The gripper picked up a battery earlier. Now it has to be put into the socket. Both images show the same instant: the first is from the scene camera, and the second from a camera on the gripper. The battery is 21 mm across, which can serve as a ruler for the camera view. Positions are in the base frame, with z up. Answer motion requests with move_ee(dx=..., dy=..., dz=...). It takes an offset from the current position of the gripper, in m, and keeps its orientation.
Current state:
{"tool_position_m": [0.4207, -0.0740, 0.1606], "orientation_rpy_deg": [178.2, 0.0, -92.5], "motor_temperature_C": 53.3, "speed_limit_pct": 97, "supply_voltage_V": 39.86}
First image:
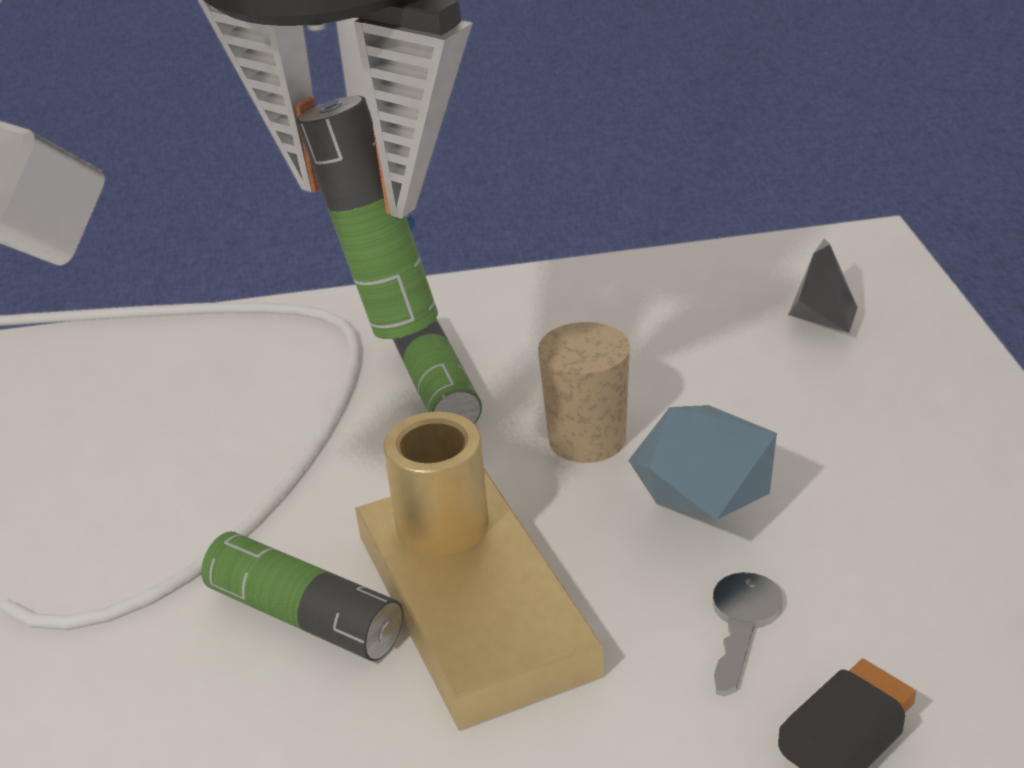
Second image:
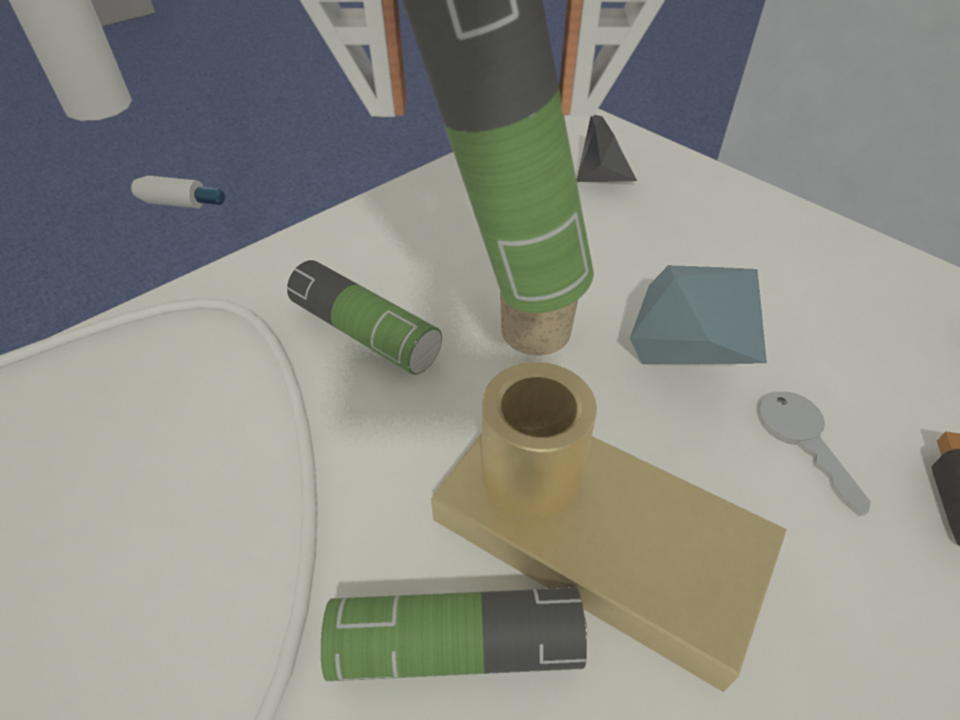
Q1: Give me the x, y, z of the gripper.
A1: [0.4207, -0.0740, 0.1606]
